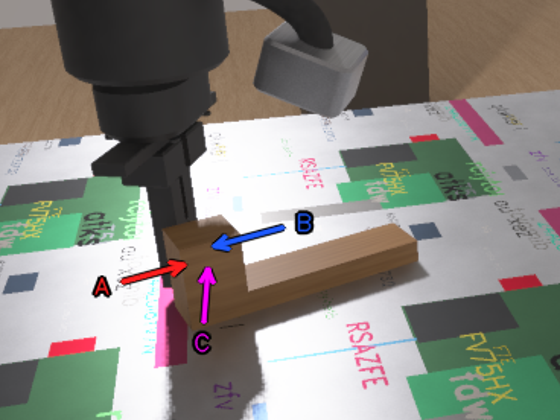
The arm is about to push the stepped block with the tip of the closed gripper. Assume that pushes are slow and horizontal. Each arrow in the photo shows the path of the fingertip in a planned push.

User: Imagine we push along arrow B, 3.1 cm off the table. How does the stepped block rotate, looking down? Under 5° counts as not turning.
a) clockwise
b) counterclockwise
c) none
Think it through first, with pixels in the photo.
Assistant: The push goes from (282, 227) to (214, 245).
In the photo, it goes mostly left.
The center of mass is at (266, 268). Projected to the push's height, it's at (262, 235).
The push's line passes through the center of mass.
Pushing left, through the center of mass, slides it with almost no turn.
Answer: c
